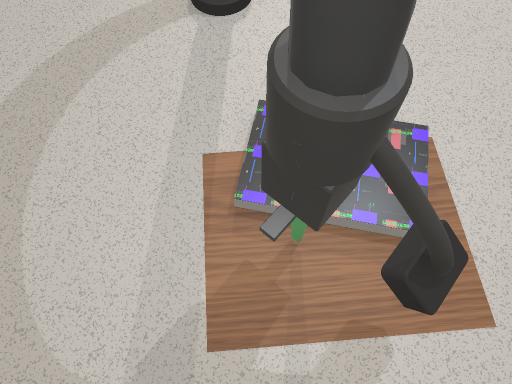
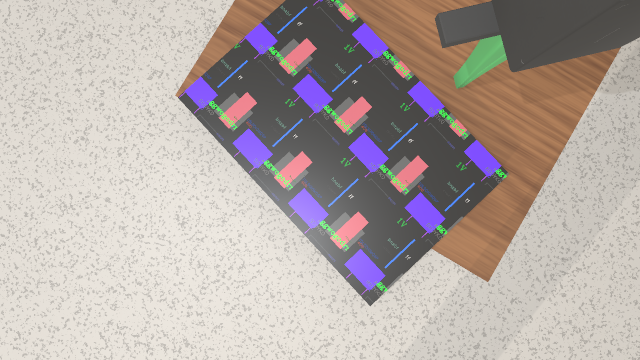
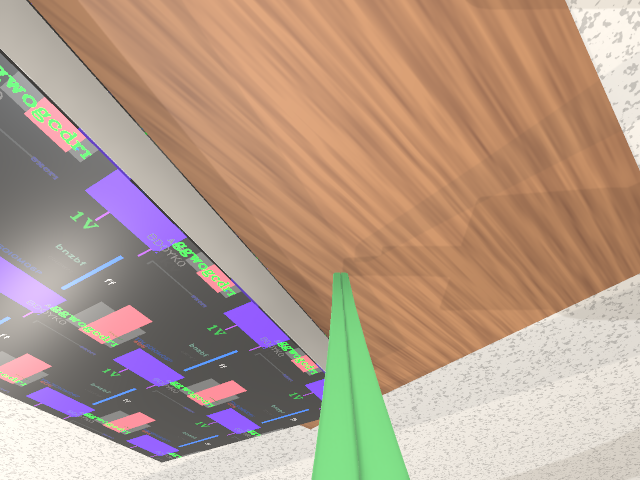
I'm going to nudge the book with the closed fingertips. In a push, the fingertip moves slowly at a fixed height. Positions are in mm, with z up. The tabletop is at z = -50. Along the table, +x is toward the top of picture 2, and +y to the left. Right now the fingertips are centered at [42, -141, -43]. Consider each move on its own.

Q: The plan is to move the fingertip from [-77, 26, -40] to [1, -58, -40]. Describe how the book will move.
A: It slides along with almost no turn.

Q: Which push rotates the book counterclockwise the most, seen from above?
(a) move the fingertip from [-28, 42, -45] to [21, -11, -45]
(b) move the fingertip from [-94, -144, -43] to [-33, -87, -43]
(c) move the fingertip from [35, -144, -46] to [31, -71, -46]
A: (c)

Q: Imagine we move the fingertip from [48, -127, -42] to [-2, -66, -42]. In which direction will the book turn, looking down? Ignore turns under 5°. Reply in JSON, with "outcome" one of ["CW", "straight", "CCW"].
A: {"outcome": "CW"}

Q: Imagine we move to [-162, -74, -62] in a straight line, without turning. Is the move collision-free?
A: No.

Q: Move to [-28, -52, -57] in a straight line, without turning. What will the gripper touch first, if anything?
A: The book

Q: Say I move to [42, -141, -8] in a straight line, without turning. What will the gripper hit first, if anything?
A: Nothing

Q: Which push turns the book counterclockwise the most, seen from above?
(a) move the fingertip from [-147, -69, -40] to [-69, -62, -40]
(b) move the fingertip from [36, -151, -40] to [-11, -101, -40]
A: (a)

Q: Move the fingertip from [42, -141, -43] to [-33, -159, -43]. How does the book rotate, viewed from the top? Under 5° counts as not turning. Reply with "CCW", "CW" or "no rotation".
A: CW

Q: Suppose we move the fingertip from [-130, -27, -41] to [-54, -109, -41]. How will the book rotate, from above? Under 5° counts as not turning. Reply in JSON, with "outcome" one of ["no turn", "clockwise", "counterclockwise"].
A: {"outcome": "counterclockwise"}

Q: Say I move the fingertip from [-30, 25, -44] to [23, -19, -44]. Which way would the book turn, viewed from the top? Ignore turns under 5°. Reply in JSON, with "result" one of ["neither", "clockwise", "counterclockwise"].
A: {"result": "clockwise"}
